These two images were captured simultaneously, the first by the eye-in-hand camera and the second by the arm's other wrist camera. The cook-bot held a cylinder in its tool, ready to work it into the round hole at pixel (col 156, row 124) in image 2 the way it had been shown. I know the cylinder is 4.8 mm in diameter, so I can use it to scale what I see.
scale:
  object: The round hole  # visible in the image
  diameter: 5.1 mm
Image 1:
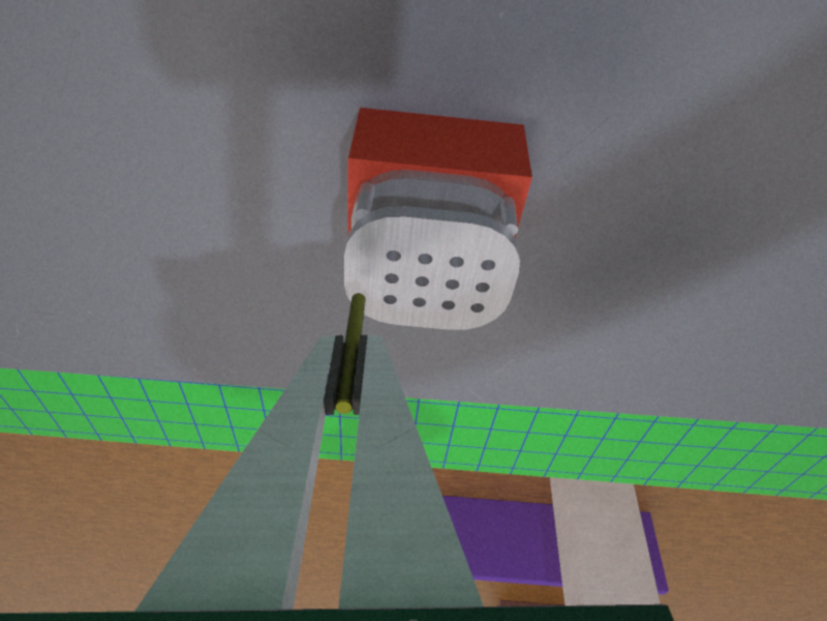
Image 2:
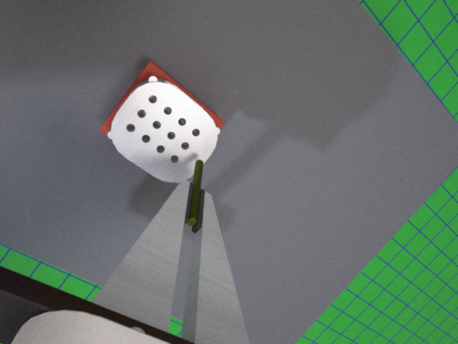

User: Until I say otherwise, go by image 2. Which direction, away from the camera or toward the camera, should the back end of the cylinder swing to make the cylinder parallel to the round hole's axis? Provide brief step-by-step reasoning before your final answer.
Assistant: Tip at [199, 162]
50 mm back along its center line: [192, 215]
If it were straight, that would be at [214, 197]
The difference has a component of 13.0 px away from the camera
At about 1.91 px/mm, that's 13.0 / 1.91 = 6.8 mm
Its back end leans asin(6.8 / 50) = 8° that way, so its tip points toward the camera
So: toward

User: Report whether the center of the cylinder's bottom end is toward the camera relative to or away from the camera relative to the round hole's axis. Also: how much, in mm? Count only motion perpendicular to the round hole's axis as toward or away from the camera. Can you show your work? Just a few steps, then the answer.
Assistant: Image 2: tip at [199, 162], round hole at [156, 124]
Image 1: tip at [358, 298], round hole at [452, 284]
Let g be the gap along the axis, d the offset away from image 2's camera, and s the offset to the right in image 2
s ≈ 18.1 mm
In image 2 it looks 23.6 mm out along the axis: 0.21 g + 0.95 d - 0.22 s = 23.6
In image 1 it looks 4.8 mm out along the axis: 0.7 g - 0.5 d + 0.51 s = 4.8
Solving: g = 12.4 mm, d = 26.3 mm
So: away, 26.3 mm

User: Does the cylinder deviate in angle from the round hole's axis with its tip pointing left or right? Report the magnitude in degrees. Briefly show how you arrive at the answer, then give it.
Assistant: Tip at [199, 162]
50 mm back along its center line: [192, 215]
If it were straight, that would be at [214, 197]
The difference has a component of 26.4 px left
At about 2.16 px/mm, that's 26.4 / 2.16 = 12.2 mm
Its back end leans asin(12.2 / 50) = 14° that way, so its tip points right
So: right, 14°
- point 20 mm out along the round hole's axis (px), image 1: [452, 327]
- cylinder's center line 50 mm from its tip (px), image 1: [345, 394]
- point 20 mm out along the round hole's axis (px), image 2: [157, 132]
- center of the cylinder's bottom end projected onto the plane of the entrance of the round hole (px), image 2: [196, 156]
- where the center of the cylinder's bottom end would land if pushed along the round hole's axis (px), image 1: [362, 273]
